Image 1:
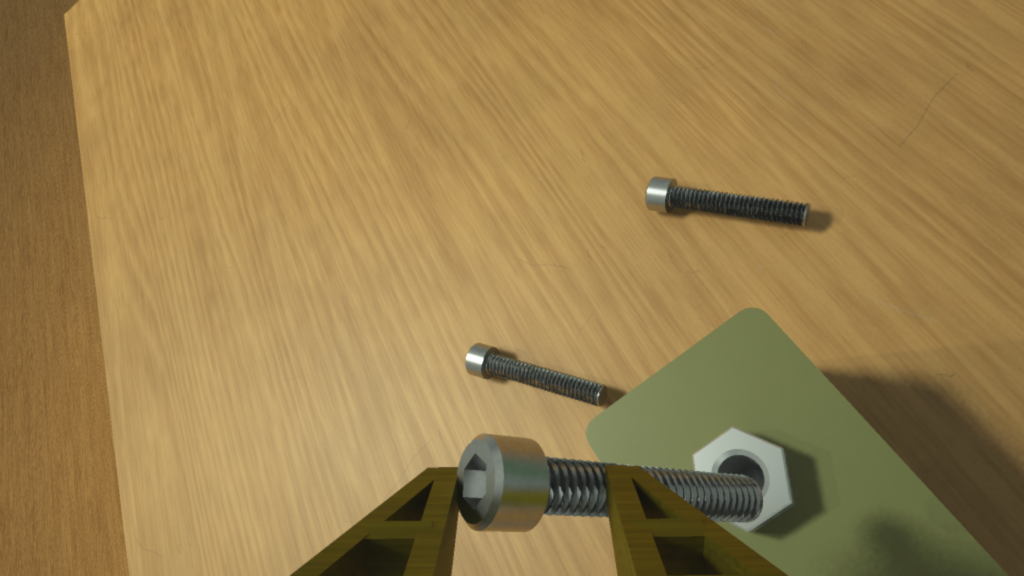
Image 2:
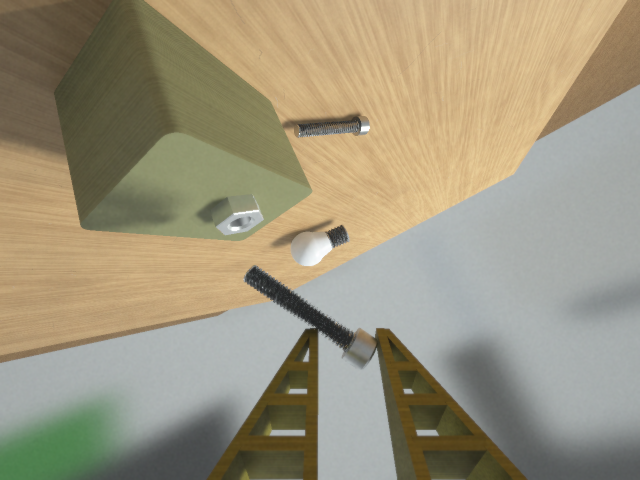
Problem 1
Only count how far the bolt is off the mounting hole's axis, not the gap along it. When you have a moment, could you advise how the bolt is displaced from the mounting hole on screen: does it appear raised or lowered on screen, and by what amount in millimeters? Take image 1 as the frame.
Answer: Lowered, 5.7 mm

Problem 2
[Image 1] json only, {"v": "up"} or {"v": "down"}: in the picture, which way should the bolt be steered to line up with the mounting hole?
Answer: {"v": "up"}

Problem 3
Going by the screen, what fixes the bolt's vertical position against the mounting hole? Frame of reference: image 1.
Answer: Bring it higher

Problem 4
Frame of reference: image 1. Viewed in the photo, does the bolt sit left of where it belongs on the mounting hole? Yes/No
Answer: No

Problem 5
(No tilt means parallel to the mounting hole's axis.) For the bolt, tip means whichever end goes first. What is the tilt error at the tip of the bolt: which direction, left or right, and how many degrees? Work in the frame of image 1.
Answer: Right, 33°

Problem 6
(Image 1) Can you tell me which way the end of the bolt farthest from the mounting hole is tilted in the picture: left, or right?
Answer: Left
